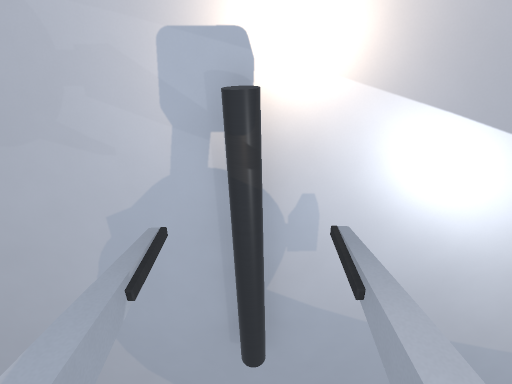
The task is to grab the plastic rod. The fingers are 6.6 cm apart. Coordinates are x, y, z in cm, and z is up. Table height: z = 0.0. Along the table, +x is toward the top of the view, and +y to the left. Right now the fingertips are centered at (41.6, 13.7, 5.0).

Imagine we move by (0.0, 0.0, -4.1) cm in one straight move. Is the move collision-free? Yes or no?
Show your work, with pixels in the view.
Path of the gripper's tip: (248, 230) to (251, 187)
Height above the table: 5.0 cm to 0.8 cm
Nothing is in the way.
Answer: Yes
